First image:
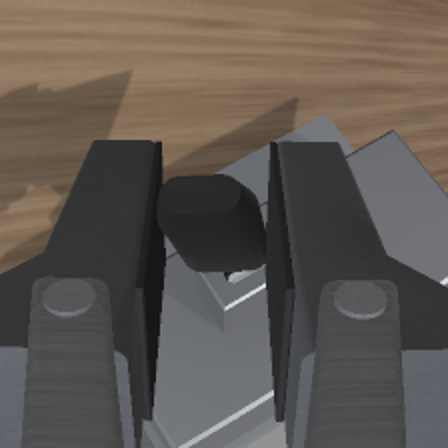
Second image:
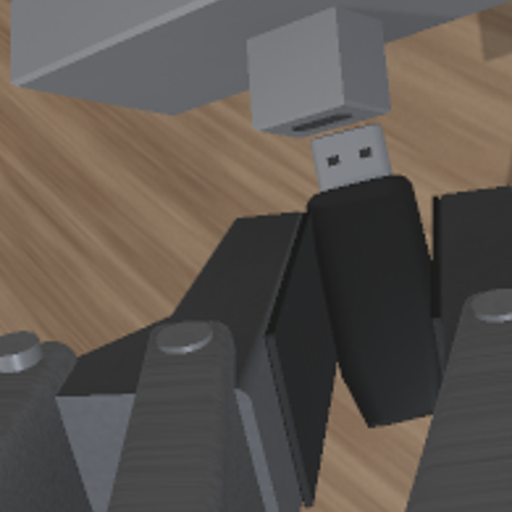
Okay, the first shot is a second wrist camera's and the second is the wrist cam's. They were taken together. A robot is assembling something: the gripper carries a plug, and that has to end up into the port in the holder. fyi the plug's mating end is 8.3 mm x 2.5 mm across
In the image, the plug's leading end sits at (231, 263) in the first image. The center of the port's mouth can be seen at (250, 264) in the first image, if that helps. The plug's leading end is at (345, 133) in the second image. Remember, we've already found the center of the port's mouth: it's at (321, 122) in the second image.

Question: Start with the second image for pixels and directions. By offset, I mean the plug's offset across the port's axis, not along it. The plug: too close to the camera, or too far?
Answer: Too close
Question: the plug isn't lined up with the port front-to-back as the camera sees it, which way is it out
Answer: forward, toward the camera
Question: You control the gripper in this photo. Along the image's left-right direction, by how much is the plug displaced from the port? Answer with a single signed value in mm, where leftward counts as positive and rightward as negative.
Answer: -2.6 mm
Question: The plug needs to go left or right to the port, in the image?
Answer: Left
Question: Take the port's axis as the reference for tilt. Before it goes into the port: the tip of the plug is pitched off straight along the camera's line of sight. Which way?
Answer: Away from the lens
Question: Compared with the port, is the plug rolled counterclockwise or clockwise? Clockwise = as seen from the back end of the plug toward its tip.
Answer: Clockwise
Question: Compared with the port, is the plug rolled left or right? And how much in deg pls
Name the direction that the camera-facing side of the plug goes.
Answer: 32.3° right
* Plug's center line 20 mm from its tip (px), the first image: (214, 226)
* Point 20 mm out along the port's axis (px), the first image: (256, 203)
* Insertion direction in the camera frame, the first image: [-0.01, 0.47, 0.88]
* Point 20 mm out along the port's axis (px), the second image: (338, 298)
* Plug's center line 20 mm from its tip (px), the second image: (383, 303)
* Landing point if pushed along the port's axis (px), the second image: (344, 118)
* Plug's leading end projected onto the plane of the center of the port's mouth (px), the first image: (231, 268)
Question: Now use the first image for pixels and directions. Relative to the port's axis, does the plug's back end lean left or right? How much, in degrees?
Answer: 6.6° left
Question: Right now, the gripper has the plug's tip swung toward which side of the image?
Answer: Right
